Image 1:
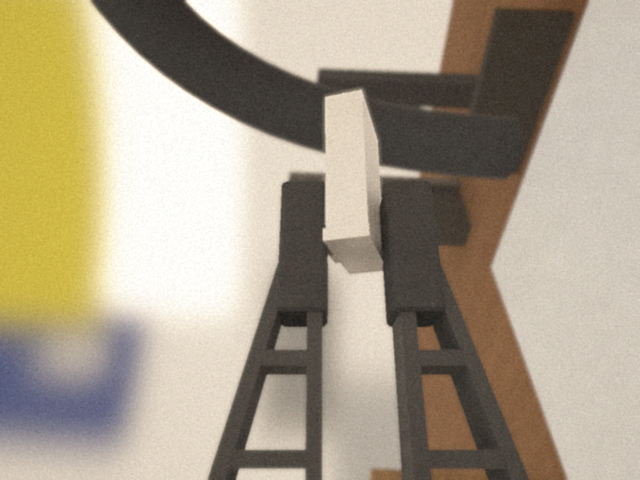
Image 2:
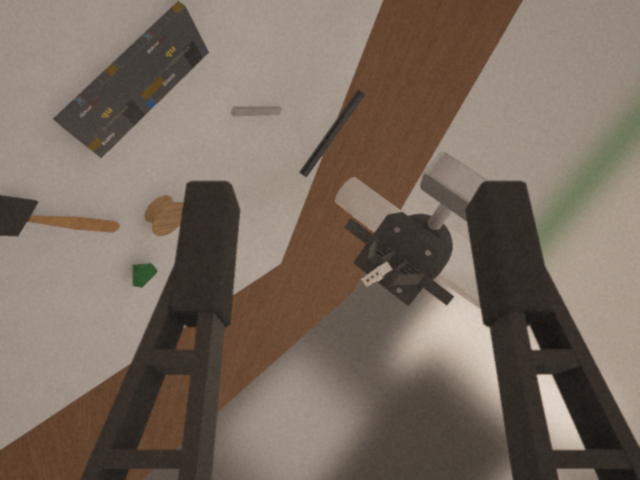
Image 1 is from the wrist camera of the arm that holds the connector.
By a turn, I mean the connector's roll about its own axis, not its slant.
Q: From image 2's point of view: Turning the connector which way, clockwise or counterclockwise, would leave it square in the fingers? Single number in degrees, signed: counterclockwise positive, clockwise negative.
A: 17
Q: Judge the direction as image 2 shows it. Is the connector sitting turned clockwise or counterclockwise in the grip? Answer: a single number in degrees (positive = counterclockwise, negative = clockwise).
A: -17
